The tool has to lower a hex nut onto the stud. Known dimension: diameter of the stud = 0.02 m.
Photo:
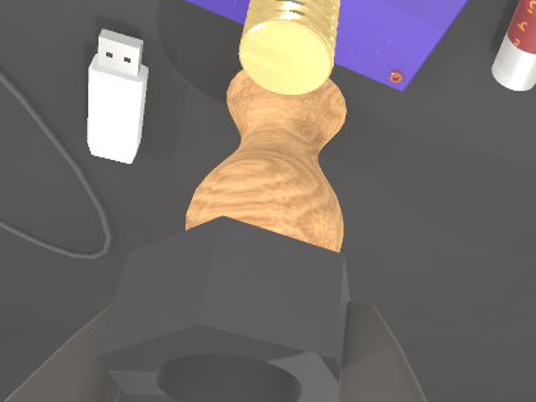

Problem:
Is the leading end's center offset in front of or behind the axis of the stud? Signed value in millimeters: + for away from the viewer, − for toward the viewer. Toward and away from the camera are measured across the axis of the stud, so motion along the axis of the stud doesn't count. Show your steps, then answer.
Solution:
Leading end at (248, 285), stud at (285, 61)
Gap along the axis ≈ 53.1 mm
Pushed straight on, it lands at (287, 67)
Its miss has a component of 6.0 px away from the viewer
Scale that way ≈ 3.75 px/mm
Offset = 6.0 / 3.75 = 1.6 mm
=> 1.6
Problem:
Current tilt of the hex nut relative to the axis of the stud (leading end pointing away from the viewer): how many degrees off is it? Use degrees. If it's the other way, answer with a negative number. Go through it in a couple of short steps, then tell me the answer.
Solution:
If it were straight, the hex nut would be seen about 59° from end-on
It's seen about 59° from end-on
Its rear end leans 59 - 59 = 0°
=> 0
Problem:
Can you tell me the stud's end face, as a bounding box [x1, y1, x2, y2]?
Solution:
[241, 24, 329, 94]
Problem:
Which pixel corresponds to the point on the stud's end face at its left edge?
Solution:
(241, 51)
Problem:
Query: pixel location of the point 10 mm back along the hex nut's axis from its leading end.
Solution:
(238, 342)
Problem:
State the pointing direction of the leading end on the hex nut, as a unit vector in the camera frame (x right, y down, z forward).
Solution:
[0.01, -0.79, 0.61]
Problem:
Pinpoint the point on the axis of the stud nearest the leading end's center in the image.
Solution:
(245, 279)
